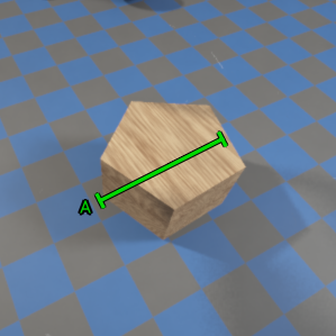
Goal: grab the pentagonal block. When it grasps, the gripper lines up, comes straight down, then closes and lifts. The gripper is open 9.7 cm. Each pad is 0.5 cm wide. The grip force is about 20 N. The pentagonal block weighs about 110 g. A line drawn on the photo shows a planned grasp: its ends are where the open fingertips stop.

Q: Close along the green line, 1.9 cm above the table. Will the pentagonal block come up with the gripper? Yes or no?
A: Yes
